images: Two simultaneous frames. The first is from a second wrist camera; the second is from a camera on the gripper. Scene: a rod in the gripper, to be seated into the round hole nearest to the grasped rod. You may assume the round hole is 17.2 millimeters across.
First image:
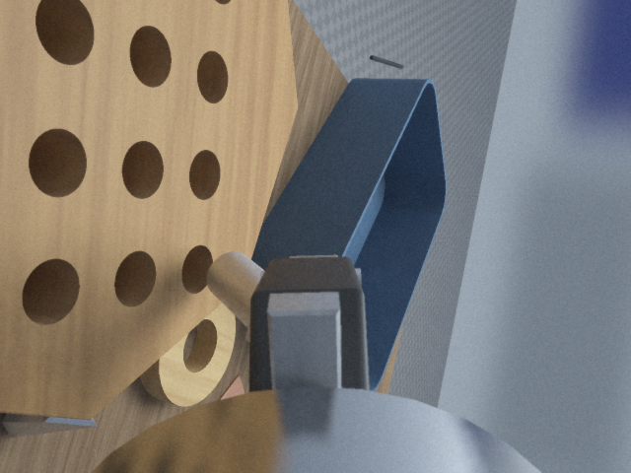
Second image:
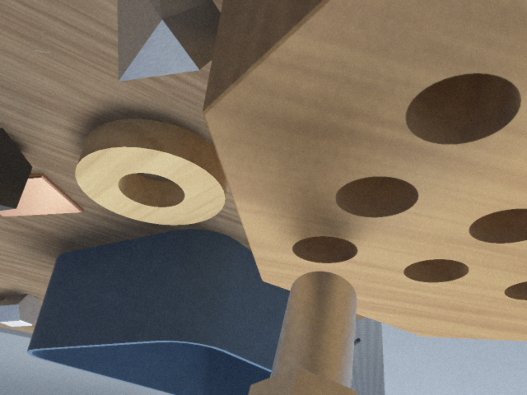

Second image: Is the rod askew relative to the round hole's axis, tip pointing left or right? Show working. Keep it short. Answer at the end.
Tip at (323, 296)
20 mm back along its center line: (313, 360)
If it were straight, that would be at (321, 379)
The difference has a component of 8.1 px left
At about 4.45 px/mm, that's 8.1 / 4.45 = 1.8 mm
Its back end leans asin(1.8 / 20) = 5° that way, so its tip points right
=> right
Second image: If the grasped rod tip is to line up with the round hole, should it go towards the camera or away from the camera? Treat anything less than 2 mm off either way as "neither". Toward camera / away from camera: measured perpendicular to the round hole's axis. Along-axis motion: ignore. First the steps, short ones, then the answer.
The second image: tip at (323, 296), round hole at (324, 250)
The first image: tip at (228, 274), round hole at (197, 269)
Let g be the gap along the axis, d the offset away from the second image's camera, and s the offset to the right in the second image
s ≈ -0.2 mm
In the second image it looks 11.7 mm out along the axis: 0.91 g + 0.41 d = 11.7
In the first image it looks -0.5 mm across the axis (down is positive): -0.55 d - 0.83 s = -0.5
Solving: g = 12.3 mm, d = 1.2 mm
=> neither
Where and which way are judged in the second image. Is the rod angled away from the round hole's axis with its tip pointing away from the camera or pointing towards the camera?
away
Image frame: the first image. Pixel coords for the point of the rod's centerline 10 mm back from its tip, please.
(243, 287)
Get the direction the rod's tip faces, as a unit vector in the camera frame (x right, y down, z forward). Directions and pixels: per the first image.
[-0.59, -0.38, 0.71]
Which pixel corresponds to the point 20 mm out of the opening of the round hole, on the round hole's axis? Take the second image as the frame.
(323, 325)
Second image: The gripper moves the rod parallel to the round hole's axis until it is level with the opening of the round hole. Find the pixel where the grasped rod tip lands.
(323, 252)
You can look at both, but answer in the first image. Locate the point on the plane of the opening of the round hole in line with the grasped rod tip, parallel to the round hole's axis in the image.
(200, 268)
